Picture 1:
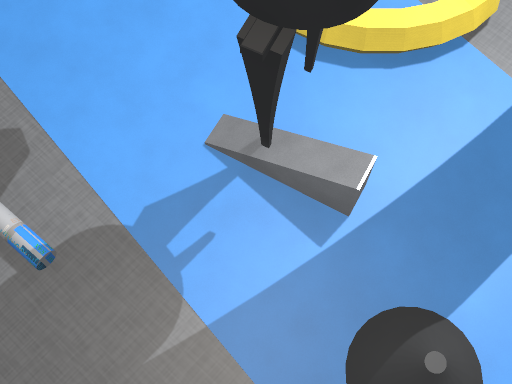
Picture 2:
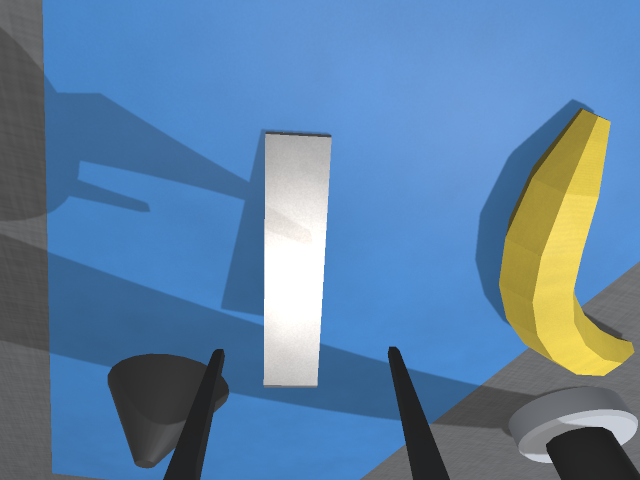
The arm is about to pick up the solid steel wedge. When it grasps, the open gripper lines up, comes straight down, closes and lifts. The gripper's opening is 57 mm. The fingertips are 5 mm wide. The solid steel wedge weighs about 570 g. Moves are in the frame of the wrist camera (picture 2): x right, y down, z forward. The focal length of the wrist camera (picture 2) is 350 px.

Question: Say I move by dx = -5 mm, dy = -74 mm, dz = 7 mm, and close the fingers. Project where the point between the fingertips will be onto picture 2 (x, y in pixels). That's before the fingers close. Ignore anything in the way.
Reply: (293, 144)

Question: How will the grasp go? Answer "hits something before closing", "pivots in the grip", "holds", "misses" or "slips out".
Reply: misses
